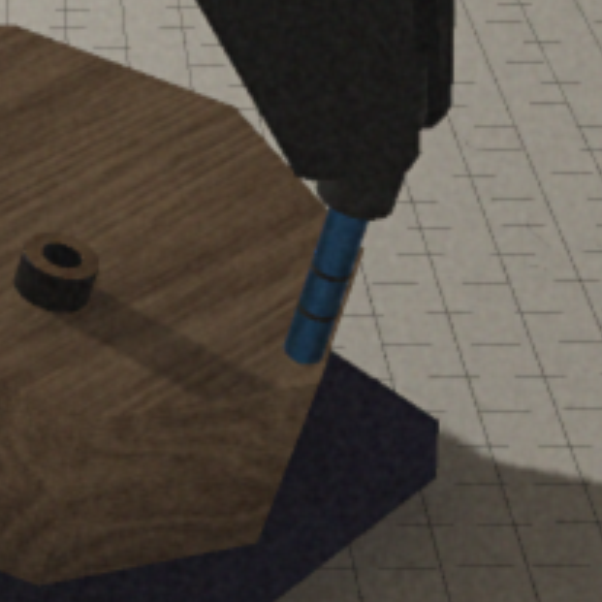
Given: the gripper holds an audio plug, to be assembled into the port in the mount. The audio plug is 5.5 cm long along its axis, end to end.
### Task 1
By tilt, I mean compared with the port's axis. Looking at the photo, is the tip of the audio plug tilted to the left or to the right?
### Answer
To the right.
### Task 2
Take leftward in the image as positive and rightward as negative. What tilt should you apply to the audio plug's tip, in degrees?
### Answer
2°
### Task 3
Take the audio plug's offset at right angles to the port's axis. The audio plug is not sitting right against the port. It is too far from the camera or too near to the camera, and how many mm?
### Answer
Too near to the camera, by 5.9 mm.
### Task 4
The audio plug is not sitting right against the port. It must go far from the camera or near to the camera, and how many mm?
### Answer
Far from the camera, by 5.9 mm.
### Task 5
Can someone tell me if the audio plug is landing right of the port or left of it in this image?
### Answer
It's landing right of it.
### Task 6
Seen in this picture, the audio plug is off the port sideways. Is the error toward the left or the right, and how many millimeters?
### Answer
Toward the right, 40.2 mm
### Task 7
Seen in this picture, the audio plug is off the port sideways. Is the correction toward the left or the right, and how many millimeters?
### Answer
Toward the left, 40.2 mm
